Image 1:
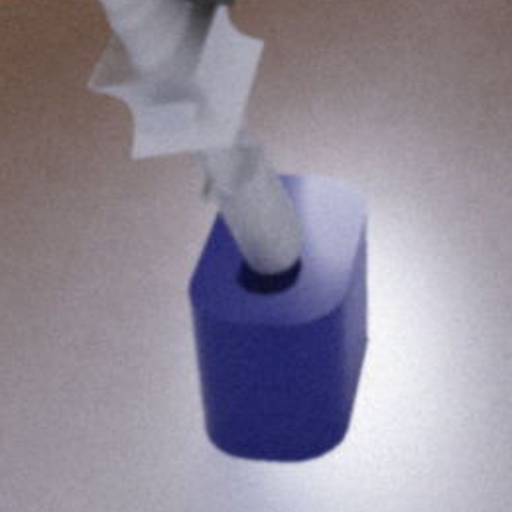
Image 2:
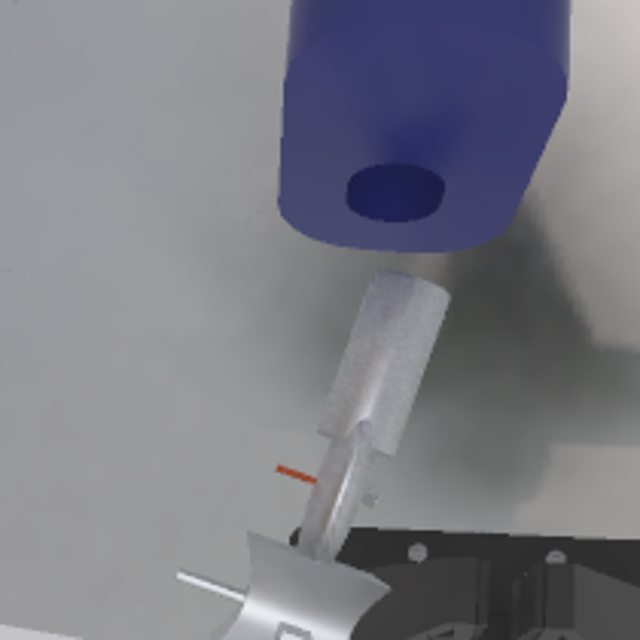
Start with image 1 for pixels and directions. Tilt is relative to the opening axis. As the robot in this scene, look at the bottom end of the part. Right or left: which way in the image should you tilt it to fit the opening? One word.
left
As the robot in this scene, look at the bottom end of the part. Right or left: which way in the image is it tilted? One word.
right
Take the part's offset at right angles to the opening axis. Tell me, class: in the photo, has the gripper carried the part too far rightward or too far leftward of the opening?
It has carried it too far rightward.
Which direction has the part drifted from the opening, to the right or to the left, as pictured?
It has drifted to the right.
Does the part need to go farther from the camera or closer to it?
Farther from the camera, by 5.4 mm.
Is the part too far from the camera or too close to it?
Too close to the camera, by 5.4 mm.
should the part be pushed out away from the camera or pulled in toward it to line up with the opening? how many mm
pushed out away from the camera, 5.4 mm
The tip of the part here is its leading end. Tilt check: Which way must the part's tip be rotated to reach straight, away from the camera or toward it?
The tip must be rotated 10° toward the camera.
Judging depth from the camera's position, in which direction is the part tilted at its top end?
Toward the camera's position
